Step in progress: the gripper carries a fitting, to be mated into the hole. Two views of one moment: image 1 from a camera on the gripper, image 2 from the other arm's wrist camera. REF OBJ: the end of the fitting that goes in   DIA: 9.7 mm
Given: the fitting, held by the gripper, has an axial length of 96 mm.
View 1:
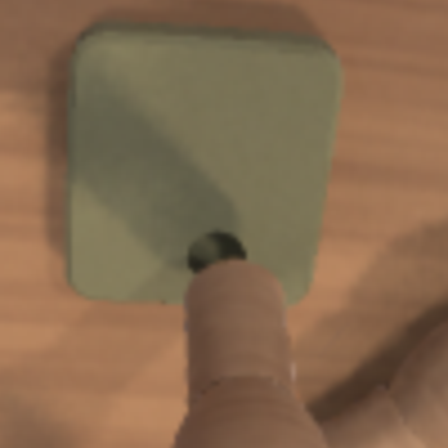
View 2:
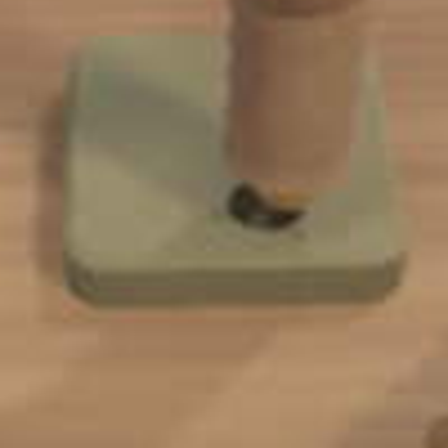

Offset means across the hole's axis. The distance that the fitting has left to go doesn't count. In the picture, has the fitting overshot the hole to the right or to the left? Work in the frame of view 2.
It has overshot to the right.
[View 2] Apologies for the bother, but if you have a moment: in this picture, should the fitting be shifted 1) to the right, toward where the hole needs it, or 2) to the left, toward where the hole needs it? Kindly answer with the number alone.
2
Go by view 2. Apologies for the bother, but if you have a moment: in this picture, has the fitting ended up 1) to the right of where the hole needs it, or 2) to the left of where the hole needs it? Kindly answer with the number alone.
1
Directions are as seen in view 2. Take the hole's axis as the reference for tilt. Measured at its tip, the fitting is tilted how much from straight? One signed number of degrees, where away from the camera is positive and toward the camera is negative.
+5°
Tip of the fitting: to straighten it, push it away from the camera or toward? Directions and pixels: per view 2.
Toward
